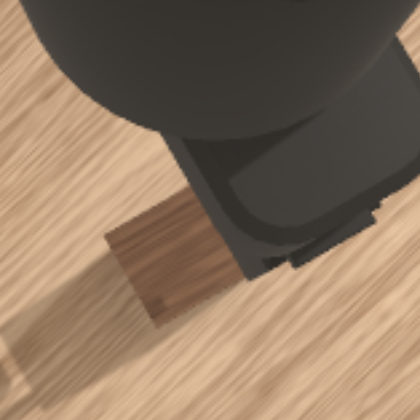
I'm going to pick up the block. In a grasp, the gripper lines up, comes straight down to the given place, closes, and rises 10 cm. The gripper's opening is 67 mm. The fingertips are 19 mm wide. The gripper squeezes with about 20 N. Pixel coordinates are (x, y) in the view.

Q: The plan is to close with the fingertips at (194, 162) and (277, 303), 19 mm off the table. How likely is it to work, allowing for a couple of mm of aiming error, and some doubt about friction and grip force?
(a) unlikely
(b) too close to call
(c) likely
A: c
